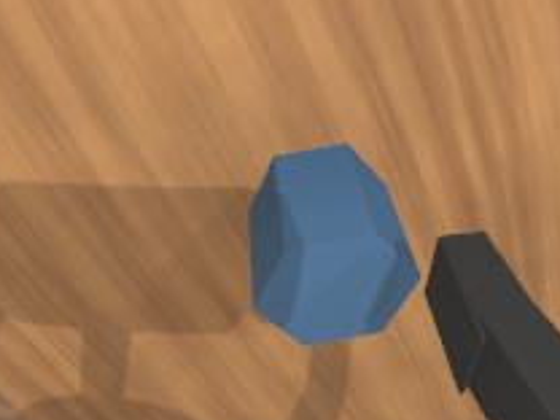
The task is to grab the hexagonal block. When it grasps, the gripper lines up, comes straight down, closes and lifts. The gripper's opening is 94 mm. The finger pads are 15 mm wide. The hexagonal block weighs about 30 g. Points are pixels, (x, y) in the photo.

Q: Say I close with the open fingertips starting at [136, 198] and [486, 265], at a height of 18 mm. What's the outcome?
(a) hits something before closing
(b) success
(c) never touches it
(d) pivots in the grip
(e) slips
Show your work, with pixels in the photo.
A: Way in: clear.
The fingers overlap it by 18 mm from their tips.
Width at the pads: 32 mm
Once gripped, the pads press on it head-on.
Weight: about 30 g
Center of mass: [327, 243], 1 mm horizontally from the middle of where it's gripped
The pads can hold that.
Answer: b
